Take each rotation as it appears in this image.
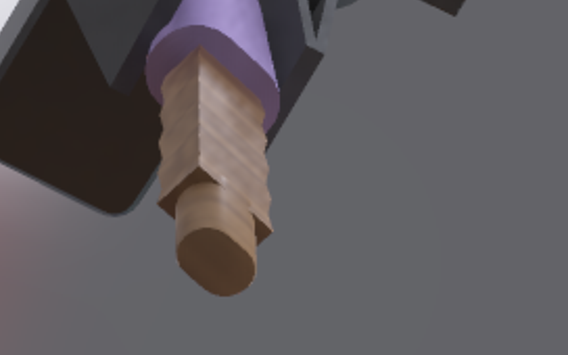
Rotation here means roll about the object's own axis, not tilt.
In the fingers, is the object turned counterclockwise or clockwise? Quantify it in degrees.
Clockwise, 17 deg

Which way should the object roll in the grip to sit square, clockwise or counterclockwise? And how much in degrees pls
Counterclockwise, 17 deg
